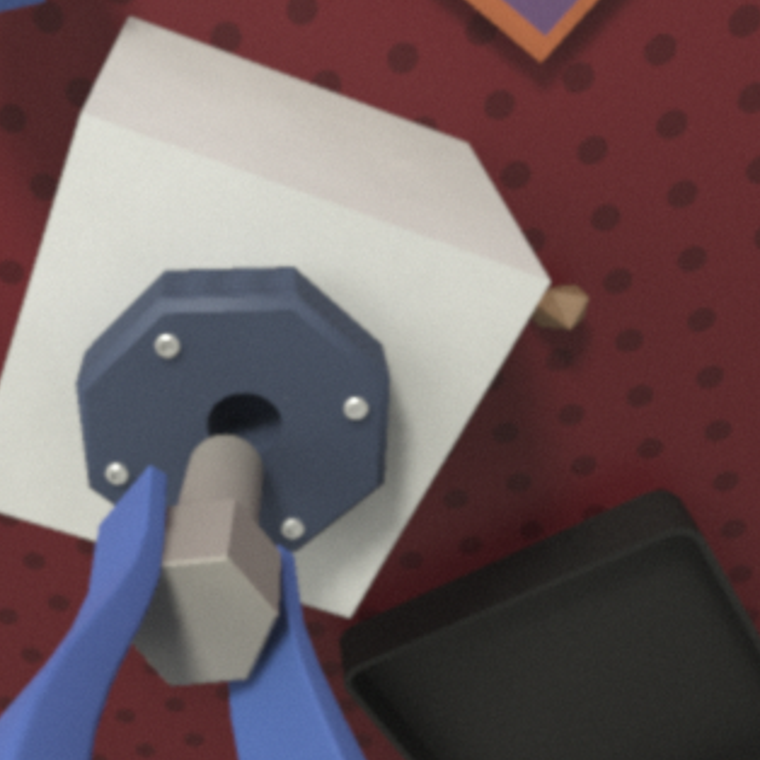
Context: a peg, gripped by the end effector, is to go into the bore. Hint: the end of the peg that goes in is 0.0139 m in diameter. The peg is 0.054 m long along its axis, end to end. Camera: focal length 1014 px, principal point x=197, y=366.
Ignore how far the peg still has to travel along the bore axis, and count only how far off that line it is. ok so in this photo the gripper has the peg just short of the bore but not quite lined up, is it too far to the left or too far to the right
too far to the left

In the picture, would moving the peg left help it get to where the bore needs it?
No

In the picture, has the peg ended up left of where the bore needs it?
Yes

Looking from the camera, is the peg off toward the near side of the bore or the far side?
Far side

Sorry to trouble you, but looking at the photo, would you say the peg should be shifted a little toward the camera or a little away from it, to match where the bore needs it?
toward

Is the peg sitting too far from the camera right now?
Yes

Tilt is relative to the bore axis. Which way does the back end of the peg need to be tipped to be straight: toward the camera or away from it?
The back end needs to be tipped away from the camera.

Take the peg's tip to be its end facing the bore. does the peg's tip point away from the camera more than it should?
yes

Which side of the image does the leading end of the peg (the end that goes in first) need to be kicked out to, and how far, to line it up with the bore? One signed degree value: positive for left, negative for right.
3°

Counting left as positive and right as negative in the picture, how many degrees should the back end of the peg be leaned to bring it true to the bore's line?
-3°

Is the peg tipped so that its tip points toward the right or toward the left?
Its tip points toward the right.
